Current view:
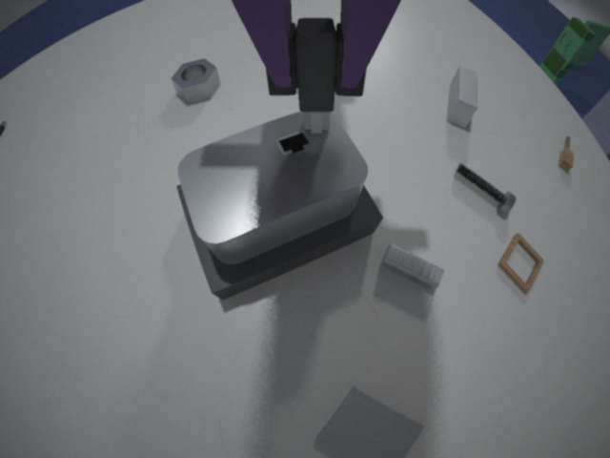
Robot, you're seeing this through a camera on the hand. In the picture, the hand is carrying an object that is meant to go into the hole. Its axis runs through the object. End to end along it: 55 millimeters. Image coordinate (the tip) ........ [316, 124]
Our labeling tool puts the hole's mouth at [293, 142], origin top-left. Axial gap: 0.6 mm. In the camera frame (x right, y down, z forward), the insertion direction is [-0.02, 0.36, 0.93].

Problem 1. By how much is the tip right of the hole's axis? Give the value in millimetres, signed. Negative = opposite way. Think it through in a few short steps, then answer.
Tip at [316, 124], hole at [293, 142]
Gap along the axis ≈ 0.6 mm
Pushed straight in, it lands at [316, 125]
Its miss has a component of 22.1 px right
Scale that way ≈ 2.19 px/mm
Offset = 22.1 / 2.19 = 10.1 mm
So: +10.1
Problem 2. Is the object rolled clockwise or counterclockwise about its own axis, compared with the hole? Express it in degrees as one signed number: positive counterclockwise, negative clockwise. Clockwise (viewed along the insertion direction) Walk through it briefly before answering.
Across its tip, its midline runs from [304, 124] to [329, 124]
Matched to the hole, that would run from [305, 128] to [327, 120]
So it's rolled about 27° clockwise
So: -27
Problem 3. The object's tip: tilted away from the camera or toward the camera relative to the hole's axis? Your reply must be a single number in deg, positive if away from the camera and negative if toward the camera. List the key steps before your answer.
Tip at [316, 124]
50 mm back along its center line: [315, 36]
If it were straight, that would be at [324, 34]
The difference has a component of 1.9 px toward the camera
At about 1.51 px/mm, that's 1.9 / 1.51 = 1.3 mm
Its tail end leans asin(1.3 / 50) = 1° that way, so its tip points away from the camera
So: +1
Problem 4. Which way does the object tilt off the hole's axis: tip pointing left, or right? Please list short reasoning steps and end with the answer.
Tip at [316, 124]
50 mm back along its center line: [315, 36]
If it were straight, that would be at [324, 34]
The difference has a component of 9.0 px left
At about 2.94 px/mm, that's 9.0 / 2.94 = 3.1 mm
Its tail end leans asin(3.1 / 50) = 4° that way, so its tip points right
So: Right
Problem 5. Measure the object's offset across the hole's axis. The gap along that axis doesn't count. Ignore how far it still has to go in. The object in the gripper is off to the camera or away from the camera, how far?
Away from the camera, 10.6 mm.
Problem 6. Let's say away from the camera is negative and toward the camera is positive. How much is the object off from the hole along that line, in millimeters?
-10.6 mm
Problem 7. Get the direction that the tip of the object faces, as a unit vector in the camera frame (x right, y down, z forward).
[0.04, 0.33, 0.94]
